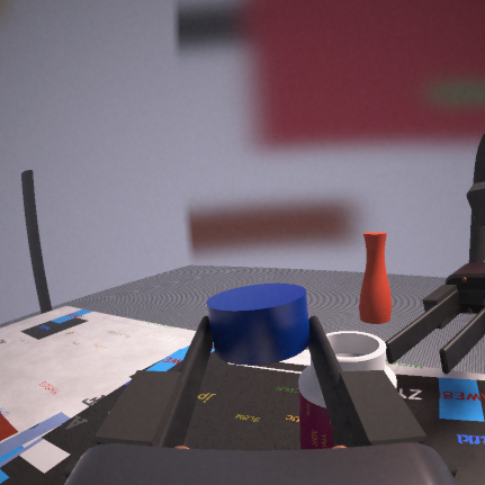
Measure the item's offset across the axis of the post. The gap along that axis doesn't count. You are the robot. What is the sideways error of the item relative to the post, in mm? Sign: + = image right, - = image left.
-47 mm
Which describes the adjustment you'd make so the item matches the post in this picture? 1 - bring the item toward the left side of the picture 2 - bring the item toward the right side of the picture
2
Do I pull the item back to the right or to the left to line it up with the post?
right
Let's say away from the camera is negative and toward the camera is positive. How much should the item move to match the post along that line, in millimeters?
-21 mm
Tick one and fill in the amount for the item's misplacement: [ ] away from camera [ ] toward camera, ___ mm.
Toward camera, 21 mm
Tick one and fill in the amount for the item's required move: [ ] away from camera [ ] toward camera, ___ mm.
Away from camera, 21 mm
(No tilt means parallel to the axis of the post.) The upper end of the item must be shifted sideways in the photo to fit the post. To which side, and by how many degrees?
Right, 2.6°
